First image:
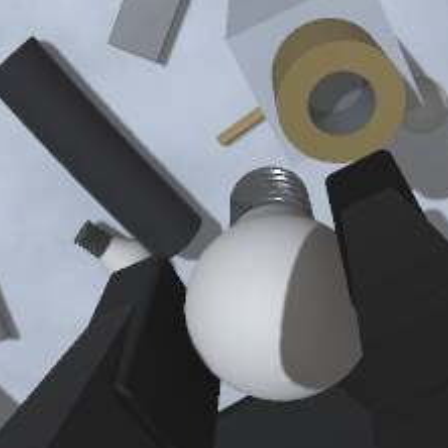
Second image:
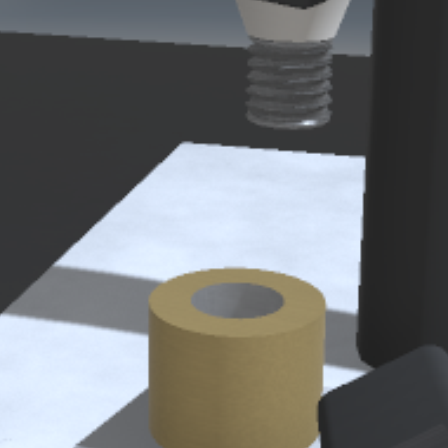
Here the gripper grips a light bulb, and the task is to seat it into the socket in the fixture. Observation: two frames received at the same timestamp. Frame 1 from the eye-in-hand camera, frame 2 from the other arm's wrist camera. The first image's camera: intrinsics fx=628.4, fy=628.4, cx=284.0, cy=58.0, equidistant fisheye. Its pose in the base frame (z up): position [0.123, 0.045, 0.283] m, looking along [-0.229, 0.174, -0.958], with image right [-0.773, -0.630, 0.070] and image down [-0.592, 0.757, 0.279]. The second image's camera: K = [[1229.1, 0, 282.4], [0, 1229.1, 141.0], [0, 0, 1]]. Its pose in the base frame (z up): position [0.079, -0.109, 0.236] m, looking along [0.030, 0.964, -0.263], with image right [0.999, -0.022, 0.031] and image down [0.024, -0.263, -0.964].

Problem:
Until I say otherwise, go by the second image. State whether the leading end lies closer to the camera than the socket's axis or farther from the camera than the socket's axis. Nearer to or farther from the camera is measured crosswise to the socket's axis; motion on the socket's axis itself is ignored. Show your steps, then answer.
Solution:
The second image: leading end at (288, 119), socket at (237, 300)
The first image: leading end at (269, 200), socket at (342, 104)
Let g be the gap along the axis, d the offset away from the second image's camera, and s the offset to the right in the second image
s ≈ 7.2 mm
In the second image it looks 29.1 mm out along the axis: 0.92 g + 0.38 d - 0.01 s = 29.1
In the first image it looks -18.3 mm across the axis (right is positive): -0.9 d - 0.43 s = -18.3
Solving: g = 24.7 mm, d = 16.9 mm
Answer: Farther
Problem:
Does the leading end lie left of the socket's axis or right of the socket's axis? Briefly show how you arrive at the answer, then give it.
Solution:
Leading end at (288, 119), socket at (237, 300)
Gap along the axis ≈ 24.6 mm
Pushed straight in, it lands at (283, 262)
Its miss has a component of 44.6 px right
Scale that way ≈ 6.24 px/mm
Offset = 44.6 / 6.24 = 7.1 mm
Answer: Right
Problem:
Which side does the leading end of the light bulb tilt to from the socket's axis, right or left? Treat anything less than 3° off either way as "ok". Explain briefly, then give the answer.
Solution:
Leading end at (288, 119)
10 mm back along its center line: (290, 58)
If it were straight, that would be at (290, 58)
The difference has a component of 0.0 px right
At about 6.27 px/mm, that's 0.0 / 6.27 = 0.0 mm
Its rear end leans asin(0.0 / 10) = 0° that way
Answer: ok
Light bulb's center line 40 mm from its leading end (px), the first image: (286, 359)
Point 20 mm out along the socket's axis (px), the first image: (359, 143)
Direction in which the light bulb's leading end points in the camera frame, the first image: [-0.07, -0.28, 0.96]
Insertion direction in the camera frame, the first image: [-0.07, -0.28, 0.96]
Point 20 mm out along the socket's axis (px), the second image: (240, 175)
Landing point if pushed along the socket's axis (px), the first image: (263, 143)
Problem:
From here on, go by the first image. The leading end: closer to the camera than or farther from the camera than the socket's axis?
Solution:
Farther
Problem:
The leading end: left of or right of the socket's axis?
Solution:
Left
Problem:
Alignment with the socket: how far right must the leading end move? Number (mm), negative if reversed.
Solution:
17.8
